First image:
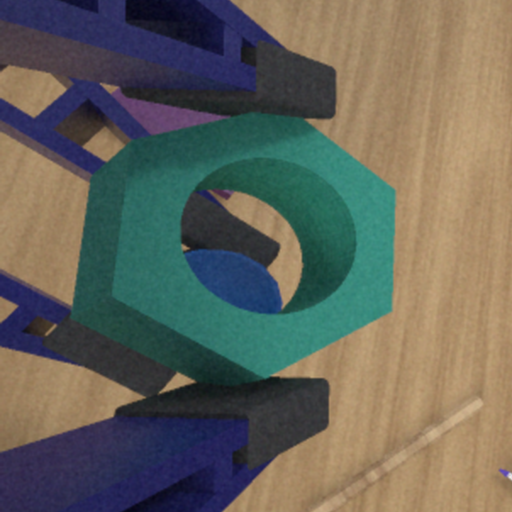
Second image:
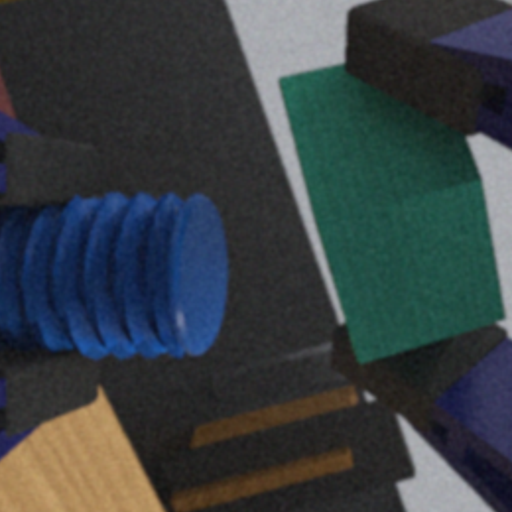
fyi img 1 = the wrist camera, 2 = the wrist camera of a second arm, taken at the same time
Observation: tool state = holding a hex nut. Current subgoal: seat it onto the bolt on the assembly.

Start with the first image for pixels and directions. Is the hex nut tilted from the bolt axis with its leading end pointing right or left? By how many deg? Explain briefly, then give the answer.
Leading end at [224, 259]
10 mm back along its center line: [253, 245]
If it were straight, that would be at [230, 255]
The difference has a component of 22.6 px right
At about 8.88 px/mm, that's 22.6 / 8.88 = 2.5 mm
Its back end leans asin(2.5 / 10) = 14° that way, so its leading end points left
Answer: 14 degrees left
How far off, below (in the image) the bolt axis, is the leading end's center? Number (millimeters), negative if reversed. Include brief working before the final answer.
Leading end at [224, 259], bolt at [210, 309]
Gap along the axis ≈ 14.2 mm
Pushed straight on, it lands at [218, 264]
Its miss has a component of 45.6 px up in the image
Scale that way ≈ 6.33 px/mm
Offset = 45.6 / 6.33 = 7.2 mm
Answer: -7.2
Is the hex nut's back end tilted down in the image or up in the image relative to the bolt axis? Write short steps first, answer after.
Leading end at [224, 259]
10 mm back along its center line: [253, 245]
If it were straight, that would be at [230, 255]
The difference has a component of 11.0 px up in the image
At about 7.41 px/mm, that's 11.0 / 7.41 = 1.5 mm
Its back end leans asin(1.5 / 10) = 9° that way, so its leading end points down in the image
Answer: Up
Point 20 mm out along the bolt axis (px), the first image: [219, 309]
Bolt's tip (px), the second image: [205, 274]
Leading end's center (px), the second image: [320, 222]
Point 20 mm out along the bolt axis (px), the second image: [373, 273]
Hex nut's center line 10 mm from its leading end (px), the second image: [403, 200]
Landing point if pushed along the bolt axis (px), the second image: [196, 222]
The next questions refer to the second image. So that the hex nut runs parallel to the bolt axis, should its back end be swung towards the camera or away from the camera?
Towards
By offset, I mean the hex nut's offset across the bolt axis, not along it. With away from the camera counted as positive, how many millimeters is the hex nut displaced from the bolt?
-3.7 mm
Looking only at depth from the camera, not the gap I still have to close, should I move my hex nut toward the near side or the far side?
Toward the far side.
